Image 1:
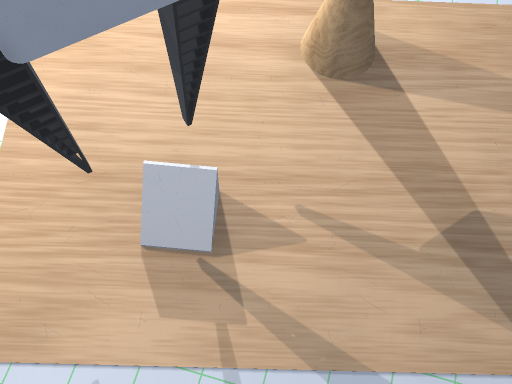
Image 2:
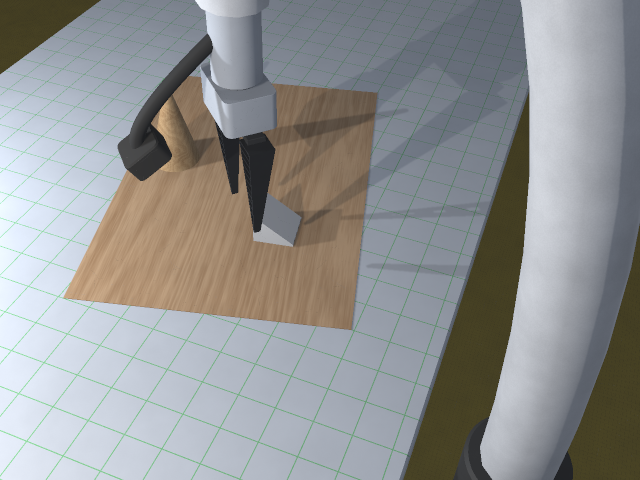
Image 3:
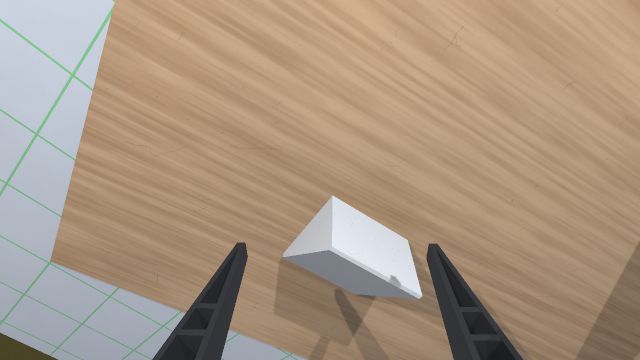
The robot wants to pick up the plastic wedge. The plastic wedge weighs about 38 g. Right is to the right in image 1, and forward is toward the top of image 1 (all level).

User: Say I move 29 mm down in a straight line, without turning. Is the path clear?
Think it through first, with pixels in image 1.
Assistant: Path of the gripper's tip: [139, 144] to [146, 165]
Height above the table: 45 mm to 16 mm
Nothing is in the way.
Answer: Yes
